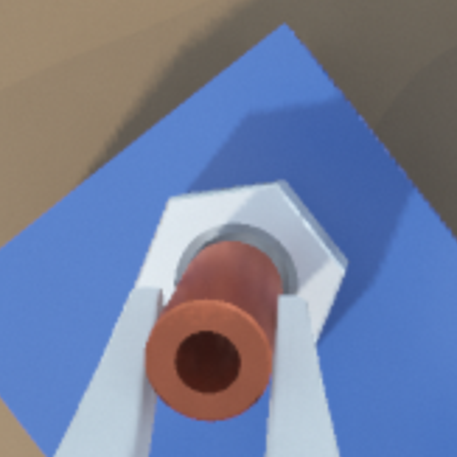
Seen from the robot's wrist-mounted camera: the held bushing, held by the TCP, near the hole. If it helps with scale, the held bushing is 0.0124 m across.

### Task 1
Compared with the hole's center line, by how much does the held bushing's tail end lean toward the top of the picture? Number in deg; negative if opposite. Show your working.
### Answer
Tip at [232, 290]
30 mm back along its center line: [208, 359]
If it were straight, that would be at [187, 333]
The difference has a component of 26.1 px toward the bottom of the picture
At about 10.11 px/mm, that's 26.1 / 10.11 = 2.6 mm
Its tail end leans asin(2.6 / 30) = 5° that way, so its tip points toward the top of the picture
=> -5

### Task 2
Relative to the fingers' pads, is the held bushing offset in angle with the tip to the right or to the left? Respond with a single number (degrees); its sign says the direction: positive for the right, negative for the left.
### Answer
-1

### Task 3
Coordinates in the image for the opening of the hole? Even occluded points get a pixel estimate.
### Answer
[235, 285]

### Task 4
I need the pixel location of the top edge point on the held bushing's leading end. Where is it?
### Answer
[231, 241]

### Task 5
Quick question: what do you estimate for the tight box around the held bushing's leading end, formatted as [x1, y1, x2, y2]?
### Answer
[182, 241, 282, 338]

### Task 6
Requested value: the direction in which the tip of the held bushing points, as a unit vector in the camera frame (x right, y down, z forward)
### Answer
[-0.01, -0.01, 1.00]

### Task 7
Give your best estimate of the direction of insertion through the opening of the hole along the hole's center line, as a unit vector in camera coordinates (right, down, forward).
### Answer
[0.05, 0.08, 1.00]

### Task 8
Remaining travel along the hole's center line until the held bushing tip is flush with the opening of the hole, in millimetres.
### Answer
Hard to tell when looking along the axis: probably 0 to 14 mm. A look from the side would settle it.

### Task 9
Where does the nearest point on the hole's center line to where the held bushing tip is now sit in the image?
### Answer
[233, 287]

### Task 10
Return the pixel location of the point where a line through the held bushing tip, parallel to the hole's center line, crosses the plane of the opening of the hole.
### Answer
[234, 288]
